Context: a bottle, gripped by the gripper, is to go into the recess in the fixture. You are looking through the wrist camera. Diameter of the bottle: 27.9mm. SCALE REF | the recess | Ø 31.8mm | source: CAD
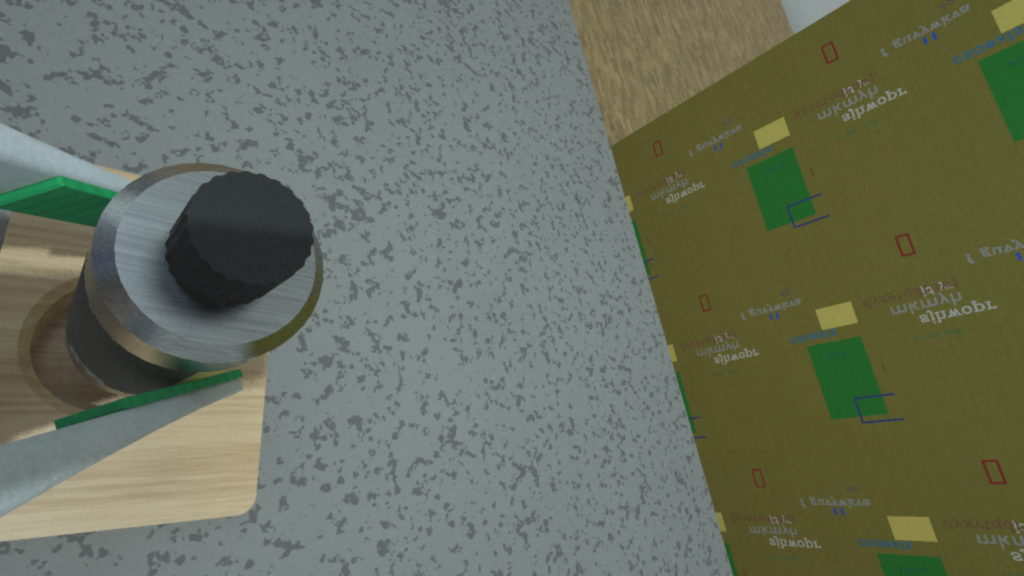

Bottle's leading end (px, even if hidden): [150, 332]
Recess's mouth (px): [122, 342]
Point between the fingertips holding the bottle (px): [194, 302]
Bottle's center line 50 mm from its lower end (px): [210, 271]
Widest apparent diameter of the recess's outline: 170 px
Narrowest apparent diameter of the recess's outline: 134 px
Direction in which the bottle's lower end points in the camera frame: [-0.66, 0.24, 0.71]
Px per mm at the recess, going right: 5.2

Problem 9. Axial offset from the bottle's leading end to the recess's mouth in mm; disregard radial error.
Hard to tell from nearly end-on: probably 10 to 26 mm. A side view would settle it.
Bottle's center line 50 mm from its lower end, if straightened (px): [205, 254]
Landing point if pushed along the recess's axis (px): [138, 348]

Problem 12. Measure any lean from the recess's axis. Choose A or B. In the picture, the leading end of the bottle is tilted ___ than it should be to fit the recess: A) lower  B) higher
B

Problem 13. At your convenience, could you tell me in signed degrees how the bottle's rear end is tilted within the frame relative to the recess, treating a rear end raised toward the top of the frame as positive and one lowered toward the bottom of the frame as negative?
-3°

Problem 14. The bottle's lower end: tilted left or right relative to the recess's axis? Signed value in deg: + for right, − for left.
-1

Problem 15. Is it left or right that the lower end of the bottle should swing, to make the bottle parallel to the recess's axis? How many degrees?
Right, 1°

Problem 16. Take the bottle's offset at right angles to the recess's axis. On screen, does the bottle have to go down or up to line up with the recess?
Up
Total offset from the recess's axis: 3.6 mm
